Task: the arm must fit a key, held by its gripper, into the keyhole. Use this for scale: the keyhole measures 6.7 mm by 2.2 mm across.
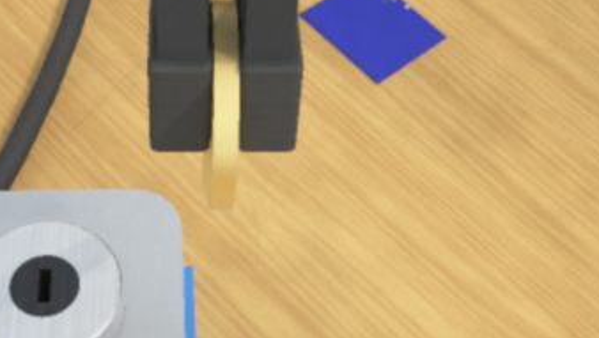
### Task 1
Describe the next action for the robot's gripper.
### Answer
Swing the key's back end 22° away from the camera, pivoting on its leading end. Move the key 29.0 mm left and 7.1 mm toward the camera. Then push it straight in.
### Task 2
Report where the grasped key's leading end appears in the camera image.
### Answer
[207, 179]
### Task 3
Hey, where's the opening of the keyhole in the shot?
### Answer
[44, 285]
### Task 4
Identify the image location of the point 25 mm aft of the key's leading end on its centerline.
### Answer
[214, 142]
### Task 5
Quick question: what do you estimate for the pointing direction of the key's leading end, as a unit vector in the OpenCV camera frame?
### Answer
[-0.02, 0.28, 0.96]
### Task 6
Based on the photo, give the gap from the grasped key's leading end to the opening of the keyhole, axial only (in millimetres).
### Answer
18.5 mm
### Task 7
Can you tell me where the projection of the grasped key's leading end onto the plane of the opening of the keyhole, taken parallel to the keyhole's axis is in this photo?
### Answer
[205, 238]
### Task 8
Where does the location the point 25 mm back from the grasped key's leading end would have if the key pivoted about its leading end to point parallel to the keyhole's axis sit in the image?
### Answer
[211, 84]
